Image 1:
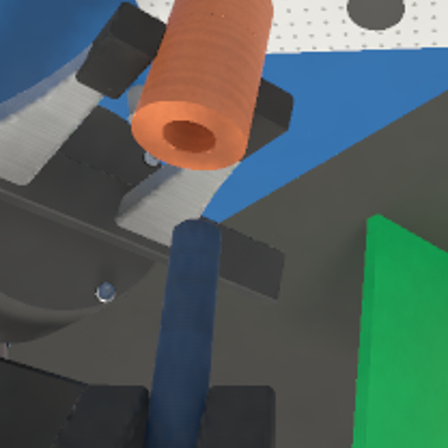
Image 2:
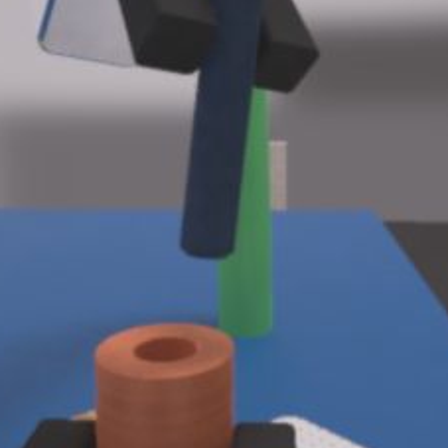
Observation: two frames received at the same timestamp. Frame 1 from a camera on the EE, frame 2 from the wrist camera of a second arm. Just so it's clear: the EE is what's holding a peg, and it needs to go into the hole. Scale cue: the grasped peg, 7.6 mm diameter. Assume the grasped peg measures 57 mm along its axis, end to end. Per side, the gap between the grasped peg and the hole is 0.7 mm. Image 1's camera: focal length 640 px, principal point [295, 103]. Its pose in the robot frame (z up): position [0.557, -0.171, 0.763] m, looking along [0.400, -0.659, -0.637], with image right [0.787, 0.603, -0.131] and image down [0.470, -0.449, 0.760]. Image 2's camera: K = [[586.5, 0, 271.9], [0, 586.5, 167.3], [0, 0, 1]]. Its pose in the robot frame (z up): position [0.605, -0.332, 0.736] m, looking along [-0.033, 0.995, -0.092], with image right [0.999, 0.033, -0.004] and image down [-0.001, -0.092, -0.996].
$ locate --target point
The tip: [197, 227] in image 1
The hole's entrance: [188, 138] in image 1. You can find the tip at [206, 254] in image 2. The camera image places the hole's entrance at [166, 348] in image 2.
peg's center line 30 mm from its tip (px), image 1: [174, 441]
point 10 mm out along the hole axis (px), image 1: [174, 189]
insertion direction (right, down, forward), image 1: [0.12, -0.77, 0.63]
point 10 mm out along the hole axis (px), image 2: [165, 278]
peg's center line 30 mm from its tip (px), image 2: [230, 34]
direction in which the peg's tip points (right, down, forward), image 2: [-0.11, 0.99, 0.04]
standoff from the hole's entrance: 13.7 mm
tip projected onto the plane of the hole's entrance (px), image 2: [206, 351]
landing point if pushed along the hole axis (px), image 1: [215, 155]
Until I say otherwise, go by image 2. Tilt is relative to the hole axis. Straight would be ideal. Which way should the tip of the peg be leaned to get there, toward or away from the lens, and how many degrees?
Away from the lens, 2.4°
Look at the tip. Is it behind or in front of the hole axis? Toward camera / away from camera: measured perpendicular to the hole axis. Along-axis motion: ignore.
in front
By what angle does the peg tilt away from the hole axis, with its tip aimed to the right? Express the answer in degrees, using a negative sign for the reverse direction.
-6.3
